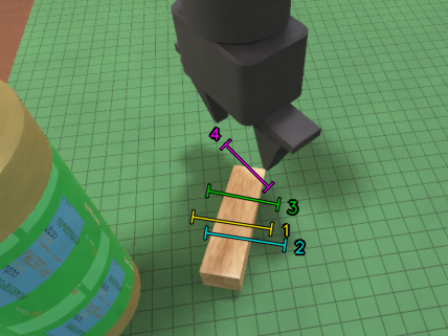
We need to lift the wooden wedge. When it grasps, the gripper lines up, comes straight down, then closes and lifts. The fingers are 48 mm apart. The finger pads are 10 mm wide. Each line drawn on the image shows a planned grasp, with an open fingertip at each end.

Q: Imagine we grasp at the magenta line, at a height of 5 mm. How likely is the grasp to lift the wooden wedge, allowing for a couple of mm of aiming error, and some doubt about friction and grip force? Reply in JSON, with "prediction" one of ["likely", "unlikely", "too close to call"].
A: {"prediction": "unlikely"}
